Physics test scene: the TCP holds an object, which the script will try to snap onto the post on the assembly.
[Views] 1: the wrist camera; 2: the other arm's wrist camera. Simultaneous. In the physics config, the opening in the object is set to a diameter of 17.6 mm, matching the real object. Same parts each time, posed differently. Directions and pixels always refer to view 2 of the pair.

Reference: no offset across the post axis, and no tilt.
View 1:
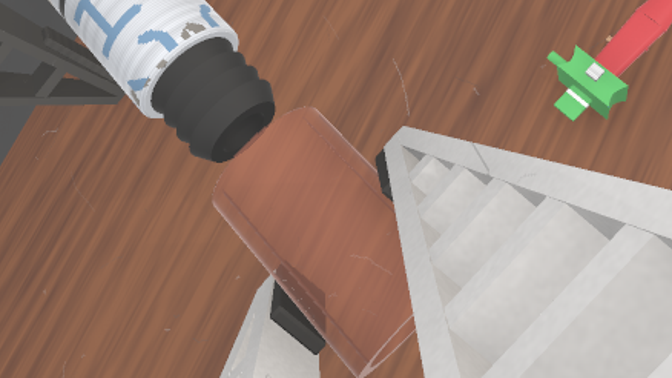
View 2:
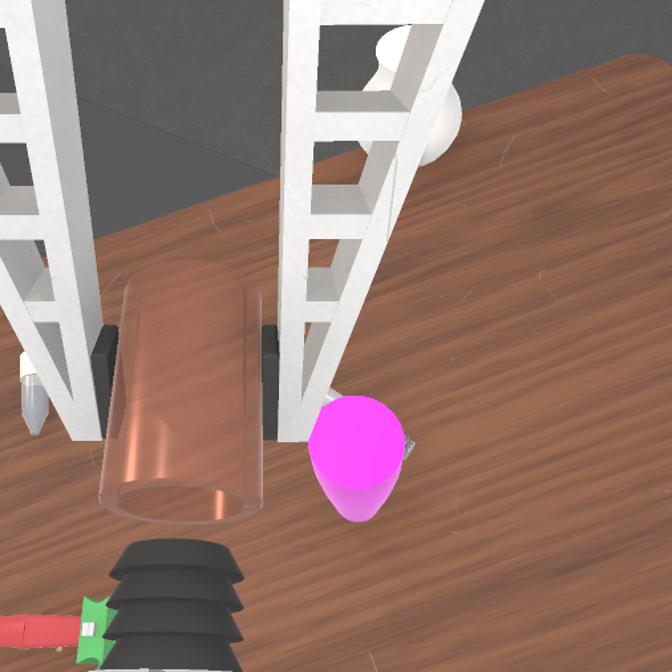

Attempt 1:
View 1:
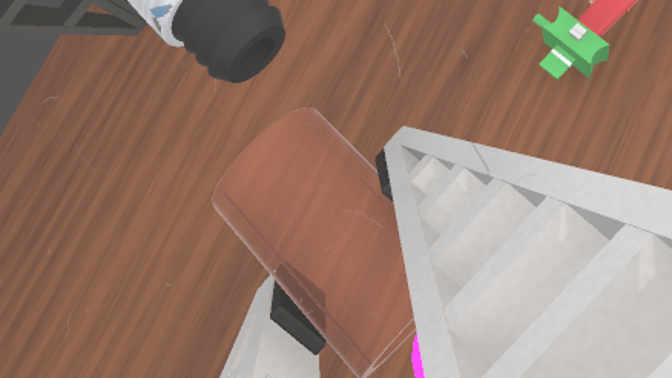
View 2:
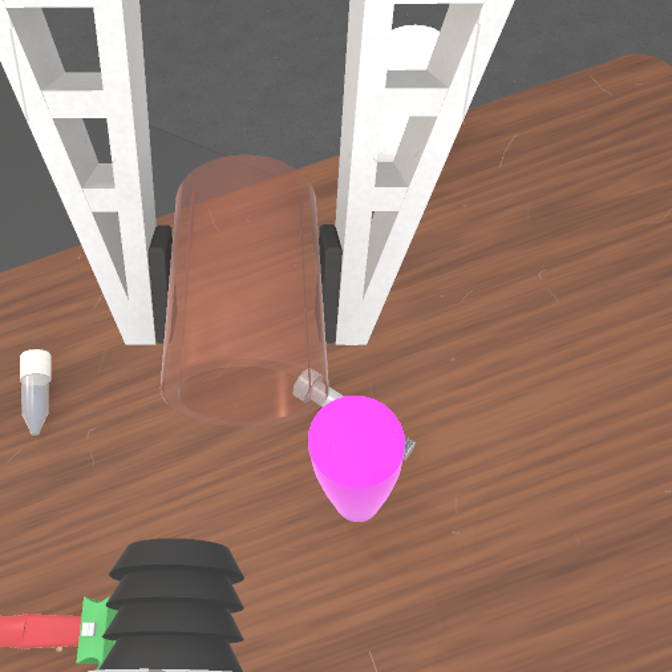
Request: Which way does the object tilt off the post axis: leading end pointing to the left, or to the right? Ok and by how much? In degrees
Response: 0 deg

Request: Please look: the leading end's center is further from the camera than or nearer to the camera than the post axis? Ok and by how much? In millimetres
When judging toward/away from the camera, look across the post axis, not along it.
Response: nearer, 10.4 mm
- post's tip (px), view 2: (178, 550)
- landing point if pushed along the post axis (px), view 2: (243, 532)
